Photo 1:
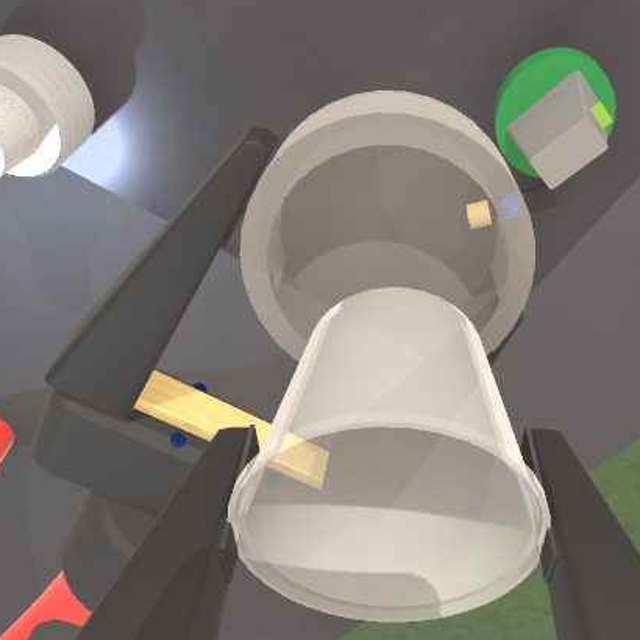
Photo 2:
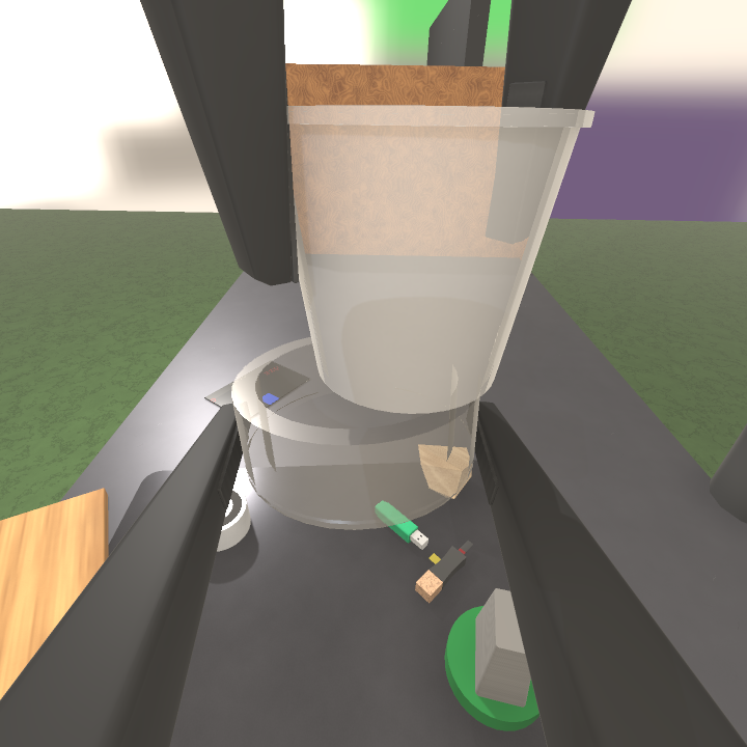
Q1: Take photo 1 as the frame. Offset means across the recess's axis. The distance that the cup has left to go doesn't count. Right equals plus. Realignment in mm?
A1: -2 mm
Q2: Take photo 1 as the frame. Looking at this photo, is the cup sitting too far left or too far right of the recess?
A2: It's sitting too far right.
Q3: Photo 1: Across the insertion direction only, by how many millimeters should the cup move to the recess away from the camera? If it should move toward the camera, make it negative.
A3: -18 mm
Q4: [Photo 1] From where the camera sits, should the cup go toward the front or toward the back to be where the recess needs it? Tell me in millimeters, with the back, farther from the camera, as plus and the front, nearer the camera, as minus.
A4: -18 mm
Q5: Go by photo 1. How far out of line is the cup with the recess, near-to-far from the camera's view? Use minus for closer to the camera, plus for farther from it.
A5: +18 mm
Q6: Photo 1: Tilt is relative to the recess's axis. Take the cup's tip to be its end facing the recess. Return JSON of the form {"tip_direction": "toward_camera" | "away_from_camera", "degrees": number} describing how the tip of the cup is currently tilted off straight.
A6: {"tip_direction": "toward_camera", "degrees": 5}
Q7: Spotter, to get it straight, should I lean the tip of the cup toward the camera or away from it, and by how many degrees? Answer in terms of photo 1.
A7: Away from the camera, 5°
